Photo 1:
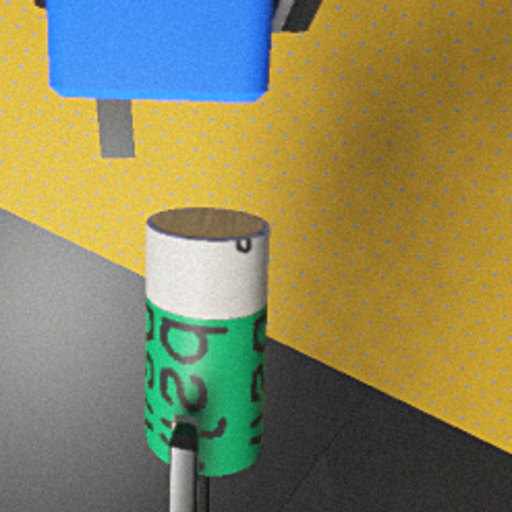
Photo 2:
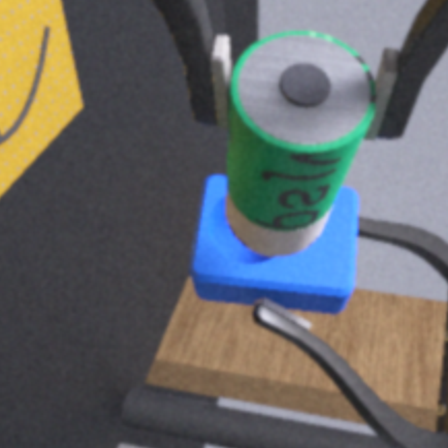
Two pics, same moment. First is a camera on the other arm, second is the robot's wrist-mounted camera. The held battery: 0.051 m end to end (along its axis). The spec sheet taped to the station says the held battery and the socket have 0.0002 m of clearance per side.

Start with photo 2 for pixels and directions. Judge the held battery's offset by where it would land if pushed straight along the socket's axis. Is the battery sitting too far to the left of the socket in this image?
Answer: No

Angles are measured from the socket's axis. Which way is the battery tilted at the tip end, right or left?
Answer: Left

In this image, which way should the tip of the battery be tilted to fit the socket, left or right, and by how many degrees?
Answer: Right, 4.4 degrees

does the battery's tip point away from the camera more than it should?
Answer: yes

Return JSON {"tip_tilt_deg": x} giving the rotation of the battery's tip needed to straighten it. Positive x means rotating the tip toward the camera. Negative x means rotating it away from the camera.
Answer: {"tip_tilt_deg": 1.7}

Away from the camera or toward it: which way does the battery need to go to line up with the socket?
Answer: away

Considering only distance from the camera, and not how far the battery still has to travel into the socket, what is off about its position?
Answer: It is too close to the camera

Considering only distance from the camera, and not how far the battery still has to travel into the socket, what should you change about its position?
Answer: Move it farther from the camera
